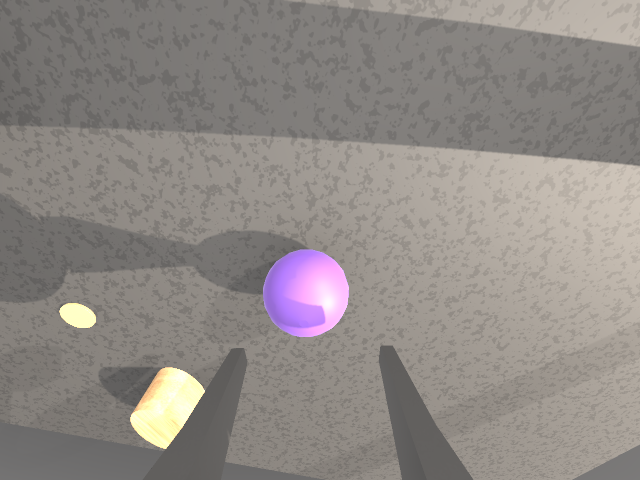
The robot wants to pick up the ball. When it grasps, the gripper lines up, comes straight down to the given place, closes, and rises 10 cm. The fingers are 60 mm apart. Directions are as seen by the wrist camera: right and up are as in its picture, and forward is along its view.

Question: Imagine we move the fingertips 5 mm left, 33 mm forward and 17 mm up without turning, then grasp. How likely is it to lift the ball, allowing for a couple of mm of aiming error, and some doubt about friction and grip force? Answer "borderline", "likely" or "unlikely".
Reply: likely

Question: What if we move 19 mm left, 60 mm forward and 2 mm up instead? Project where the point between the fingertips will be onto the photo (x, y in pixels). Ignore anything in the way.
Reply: (288, 310)
